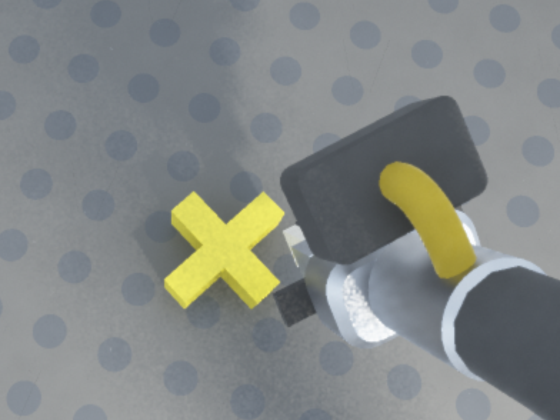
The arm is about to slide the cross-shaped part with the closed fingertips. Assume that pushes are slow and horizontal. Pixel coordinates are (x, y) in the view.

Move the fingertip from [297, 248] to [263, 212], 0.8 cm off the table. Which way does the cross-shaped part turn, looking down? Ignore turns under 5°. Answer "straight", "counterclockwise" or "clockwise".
counterclockwise
